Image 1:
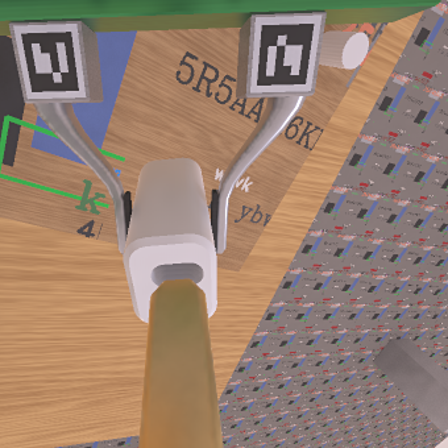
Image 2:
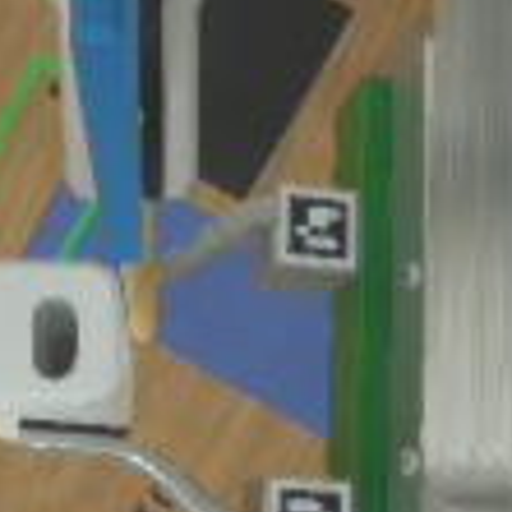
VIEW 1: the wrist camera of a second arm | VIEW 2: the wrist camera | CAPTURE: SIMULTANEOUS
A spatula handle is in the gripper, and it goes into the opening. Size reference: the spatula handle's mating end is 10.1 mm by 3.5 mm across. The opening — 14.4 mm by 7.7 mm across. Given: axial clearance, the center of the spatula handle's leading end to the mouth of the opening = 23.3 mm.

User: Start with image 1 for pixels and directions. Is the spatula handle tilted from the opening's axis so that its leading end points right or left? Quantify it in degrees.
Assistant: 0.0°

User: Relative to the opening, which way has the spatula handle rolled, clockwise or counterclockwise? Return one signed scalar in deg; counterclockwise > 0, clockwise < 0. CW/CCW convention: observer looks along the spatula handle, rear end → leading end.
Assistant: 0.0

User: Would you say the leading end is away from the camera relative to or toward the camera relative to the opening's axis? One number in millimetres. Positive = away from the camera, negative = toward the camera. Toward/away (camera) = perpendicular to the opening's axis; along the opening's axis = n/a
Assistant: -15
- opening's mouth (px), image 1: x=177, y=275
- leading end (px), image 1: x=177, y=283
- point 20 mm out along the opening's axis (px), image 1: x=178, y=328
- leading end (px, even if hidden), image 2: x=142, y=313
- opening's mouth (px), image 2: x=54, y=338
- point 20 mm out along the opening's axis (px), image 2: x=43, y=312
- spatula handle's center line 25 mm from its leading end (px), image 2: x=139, y=271
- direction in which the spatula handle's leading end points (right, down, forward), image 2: [0.05, 0.24, 0.97]
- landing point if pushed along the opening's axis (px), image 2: x=145, y=343
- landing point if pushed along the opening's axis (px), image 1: x=176, y=224
